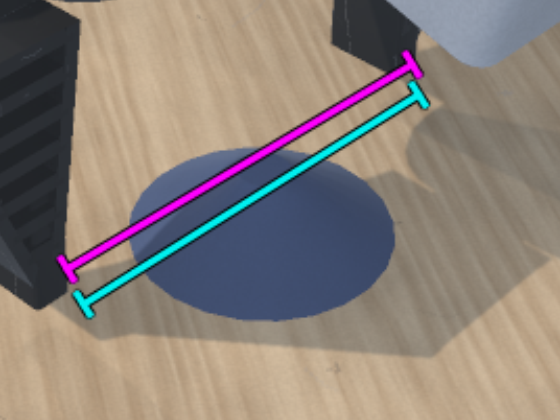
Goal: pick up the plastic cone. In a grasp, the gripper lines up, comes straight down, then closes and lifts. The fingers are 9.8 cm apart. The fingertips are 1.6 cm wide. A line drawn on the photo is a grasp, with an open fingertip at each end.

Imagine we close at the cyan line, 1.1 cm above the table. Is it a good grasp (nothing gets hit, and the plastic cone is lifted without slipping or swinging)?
No.
